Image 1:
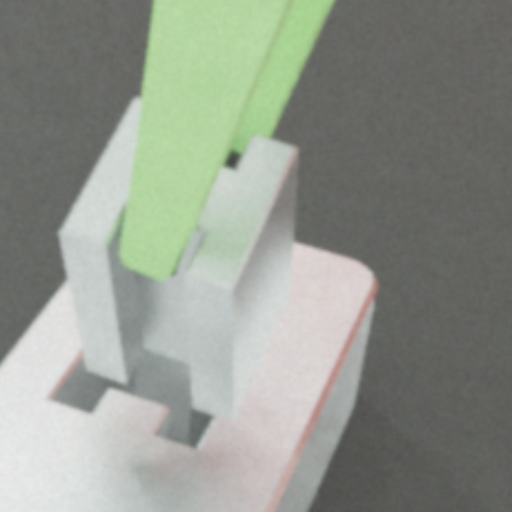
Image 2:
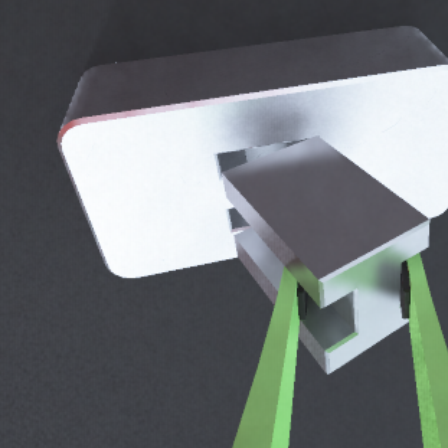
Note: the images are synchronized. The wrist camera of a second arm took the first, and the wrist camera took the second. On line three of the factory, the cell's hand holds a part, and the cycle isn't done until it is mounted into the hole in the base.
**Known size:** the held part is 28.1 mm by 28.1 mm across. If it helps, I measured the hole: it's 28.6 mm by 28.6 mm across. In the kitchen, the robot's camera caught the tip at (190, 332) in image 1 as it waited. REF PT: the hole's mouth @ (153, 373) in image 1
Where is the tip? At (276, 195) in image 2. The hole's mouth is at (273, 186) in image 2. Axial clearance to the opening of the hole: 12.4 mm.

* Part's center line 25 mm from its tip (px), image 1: (185, 258)
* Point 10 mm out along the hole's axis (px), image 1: (156, 332)
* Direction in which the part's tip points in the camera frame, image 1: [0.00, 0.55, 0.84]
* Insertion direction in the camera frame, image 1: [-0.10, 0.80, 0.59]
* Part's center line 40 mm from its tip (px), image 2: (364, 283)
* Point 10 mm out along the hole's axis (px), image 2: (278, 207)
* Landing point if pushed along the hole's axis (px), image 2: (270, 169)
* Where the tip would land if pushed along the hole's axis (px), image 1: (185, 383)
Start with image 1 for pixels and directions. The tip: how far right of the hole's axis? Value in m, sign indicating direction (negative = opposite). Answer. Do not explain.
0.0062
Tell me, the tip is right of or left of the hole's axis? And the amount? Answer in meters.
Right, 0.0062 m
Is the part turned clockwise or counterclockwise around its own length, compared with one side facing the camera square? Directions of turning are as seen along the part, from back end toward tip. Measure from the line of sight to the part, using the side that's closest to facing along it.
Clockwise
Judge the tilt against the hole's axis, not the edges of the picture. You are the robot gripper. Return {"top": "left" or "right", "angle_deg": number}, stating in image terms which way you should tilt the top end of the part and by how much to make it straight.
{"top": "right", "angle_deg": 5}
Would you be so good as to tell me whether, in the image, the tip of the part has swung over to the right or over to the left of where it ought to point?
It has swung 5° over to the right.
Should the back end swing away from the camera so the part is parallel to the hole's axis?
Yes
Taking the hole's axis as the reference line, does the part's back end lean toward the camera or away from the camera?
Toward
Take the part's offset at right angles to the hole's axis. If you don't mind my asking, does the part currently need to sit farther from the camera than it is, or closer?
farther
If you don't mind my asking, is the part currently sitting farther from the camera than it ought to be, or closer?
closer
